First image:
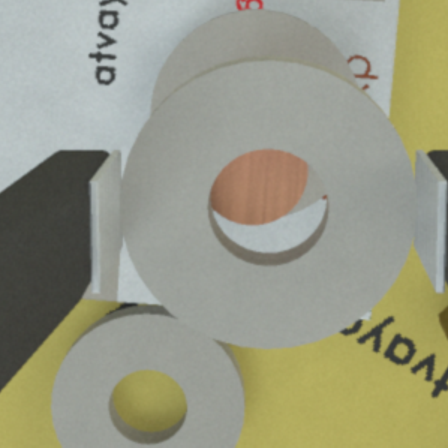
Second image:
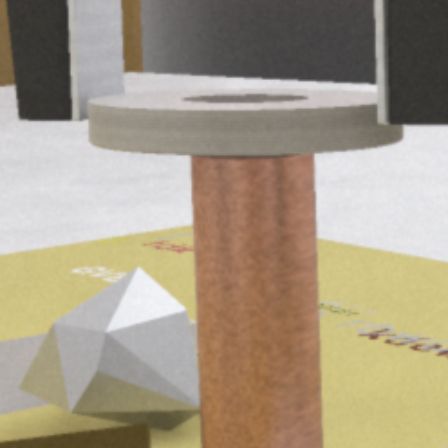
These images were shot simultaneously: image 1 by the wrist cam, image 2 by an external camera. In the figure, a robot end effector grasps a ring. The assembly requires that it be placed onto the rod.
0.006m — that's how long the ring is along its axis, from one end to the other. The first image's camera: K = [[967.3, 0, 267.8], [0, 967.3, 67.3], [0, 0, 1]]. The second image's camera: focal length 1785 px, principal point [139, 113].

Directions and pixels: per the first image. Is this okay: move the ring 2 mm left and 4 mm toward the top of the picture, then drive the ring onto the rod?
No. Swing the ring's back end 2 degrees toward the top of the picture, pivoting on its leading end. Then make that move, and guide it straight on.

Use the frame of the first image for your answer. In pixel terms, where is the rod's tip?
[252, 171]

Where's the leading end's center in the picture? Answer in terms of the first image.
[268, 196]

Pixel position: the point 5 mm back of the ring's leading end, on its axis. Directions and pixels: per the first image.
[268, 206]

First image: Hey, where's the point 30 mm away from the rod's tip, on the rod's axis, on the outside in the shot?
[248, 227]

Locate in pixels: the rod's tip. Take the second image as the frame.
[252, 151]

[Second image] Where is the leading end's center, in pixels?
[245, 140]

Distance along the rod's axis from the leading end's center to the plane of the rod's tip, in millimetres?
1 mm

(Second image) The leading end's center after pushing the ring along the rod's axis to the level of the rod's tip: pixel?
[245, 147]

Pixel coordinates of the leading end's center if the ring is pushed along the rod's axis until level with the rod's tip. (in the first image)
[268, 195]
